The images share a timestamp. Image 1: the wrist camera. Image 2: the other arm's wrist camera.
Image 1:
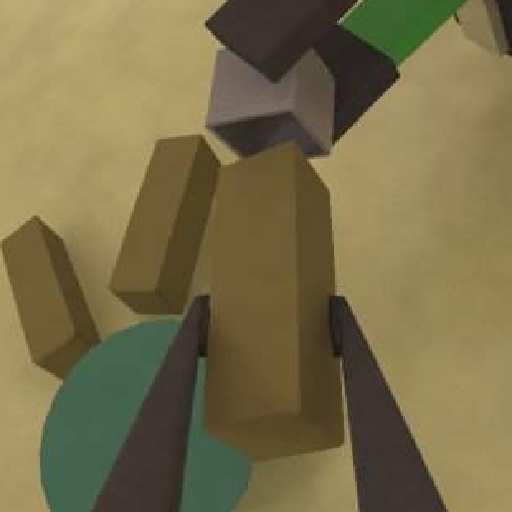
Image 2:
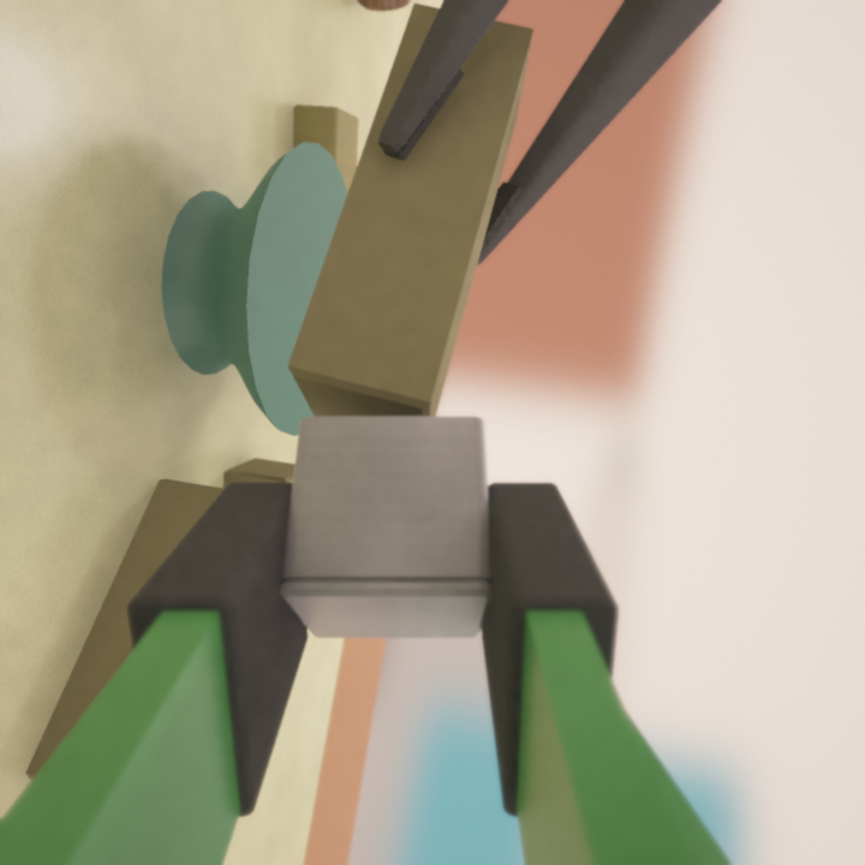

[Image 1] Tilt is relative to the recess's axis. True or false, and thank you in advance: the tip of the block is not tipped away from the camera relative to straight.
False

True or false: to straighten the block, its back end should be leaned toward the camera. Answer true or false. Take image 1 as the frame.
false

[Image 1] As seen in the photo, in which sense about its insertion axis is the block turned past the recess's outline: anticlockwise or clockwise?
anticlockwise

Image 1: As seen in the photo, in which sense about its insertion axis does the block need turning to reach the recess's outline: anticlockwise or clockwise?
clockwise

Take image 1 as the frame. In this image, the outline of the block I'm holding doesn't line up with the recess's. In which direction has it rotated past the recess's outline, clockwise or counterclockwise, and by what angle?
Counterclockwise, 2.6°.

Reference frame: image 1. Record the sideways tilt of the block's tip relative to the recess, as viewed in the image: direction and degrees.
Left, 3.6°

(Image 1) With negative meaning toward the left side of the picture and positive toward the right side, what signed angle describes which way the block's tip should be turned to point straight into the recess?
+3.6°

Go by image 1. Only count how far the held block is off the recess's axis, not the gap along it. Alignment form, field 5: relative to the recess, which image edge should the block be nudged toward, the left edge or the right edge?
Left edge

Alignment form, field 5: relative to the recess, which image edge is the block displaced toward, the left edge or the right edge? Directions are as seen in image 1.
Right edge

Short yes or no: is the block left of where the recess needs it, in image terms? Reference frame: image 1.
No

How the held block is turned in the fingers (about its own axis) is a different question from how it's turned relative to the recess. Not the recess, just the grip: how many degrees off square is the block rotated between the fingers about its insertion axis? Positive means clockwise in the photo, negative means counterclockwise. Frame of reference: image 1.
-28.5°

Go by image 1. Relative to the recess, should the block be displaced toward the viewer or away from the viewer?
Toward the viewer

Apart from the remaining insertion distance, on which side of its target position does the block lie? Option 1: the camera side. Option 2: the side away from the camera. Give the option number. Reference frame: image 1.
2
